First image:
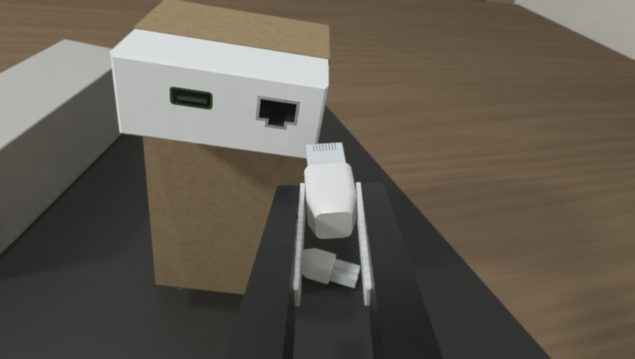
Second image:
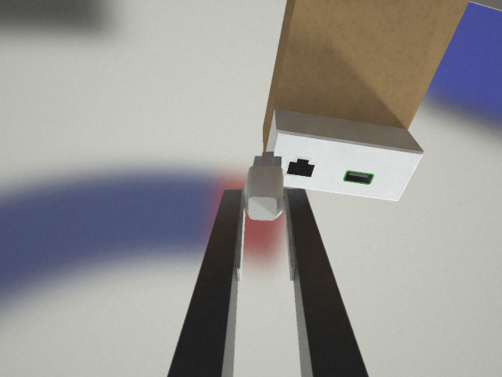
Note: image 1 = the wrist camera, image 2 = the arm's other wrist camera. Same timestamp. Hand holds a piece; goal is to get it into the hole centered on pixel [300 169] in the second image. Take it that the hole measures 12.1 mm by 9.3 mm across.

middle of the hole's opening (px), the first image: (277, 110)
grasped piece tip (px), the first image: (324, 151)
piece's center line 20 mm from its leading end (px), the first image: (329, 191)
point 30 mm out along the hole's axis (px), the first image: (268, 160)
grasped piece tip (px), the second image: (268, 162)
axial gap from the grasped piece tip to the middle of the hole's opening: 9.6 mm
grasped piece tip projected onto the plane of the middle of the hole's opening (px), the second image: (268, 151)
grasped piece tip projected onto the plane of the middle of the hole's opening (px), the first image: (324, 136)
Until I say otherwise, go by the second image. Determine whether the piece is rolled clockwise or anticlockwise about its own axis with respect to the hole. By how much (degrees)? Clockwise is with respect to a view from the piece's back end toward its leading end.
11° anticlockwise
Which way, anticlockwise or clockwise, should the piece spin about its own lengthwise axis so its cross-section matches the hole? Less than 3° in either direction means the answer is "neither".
clockwise
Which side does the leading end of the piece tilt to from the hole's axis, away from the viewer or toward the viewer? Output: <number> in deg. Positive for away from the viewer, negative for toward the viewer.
5
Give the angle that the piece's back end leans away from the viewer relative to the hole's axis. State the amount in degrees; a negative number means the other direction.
-5
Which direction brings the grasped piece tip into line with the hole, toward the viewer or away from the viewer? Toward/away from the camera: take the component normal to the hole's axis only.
away
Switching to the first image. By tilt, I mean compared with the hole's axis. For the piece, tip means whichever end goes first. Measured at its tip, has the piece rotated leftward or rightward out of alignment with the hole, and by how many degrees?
Leftward, 5°
